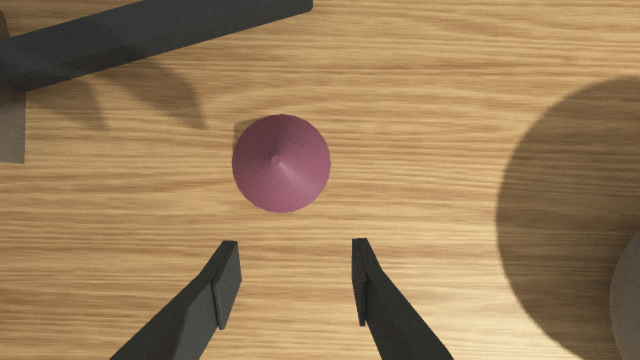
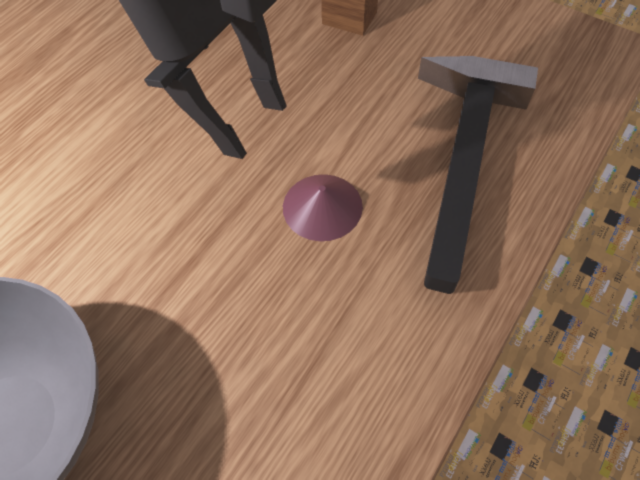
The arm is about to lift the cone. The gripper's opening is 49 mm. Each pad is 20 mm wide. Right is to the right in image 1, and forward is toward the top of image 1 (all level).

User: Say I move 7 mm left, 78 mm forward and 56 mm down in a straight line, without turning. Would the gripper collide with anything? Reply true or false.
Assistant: false
